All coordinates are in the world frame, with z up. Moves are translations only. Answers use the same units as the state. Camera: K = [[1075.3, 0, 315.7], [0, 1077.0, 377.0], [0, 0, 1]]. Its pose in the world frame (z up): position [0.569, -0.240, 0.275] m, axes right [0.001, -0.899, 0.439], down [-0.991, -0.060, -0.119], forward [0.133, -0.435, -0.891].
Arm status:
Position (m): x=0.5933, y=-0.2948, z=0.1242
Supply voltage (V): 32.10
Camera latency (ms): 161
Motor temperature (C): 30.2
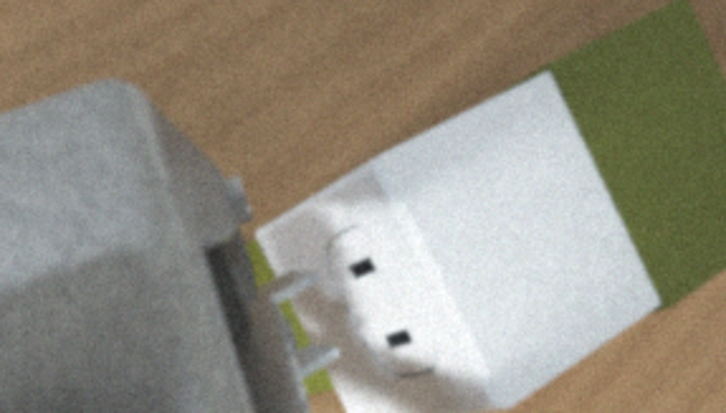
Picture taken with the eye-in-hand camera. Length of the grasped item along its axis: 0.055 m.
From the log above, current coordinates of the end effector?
x=0.5933, y=-0.2948, z=0.1242

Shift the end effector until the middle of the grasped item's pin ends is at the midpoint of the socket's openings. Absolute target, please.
x=0.5951, y=-0.3047, z=0.1274

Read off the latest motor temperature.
30.2 C
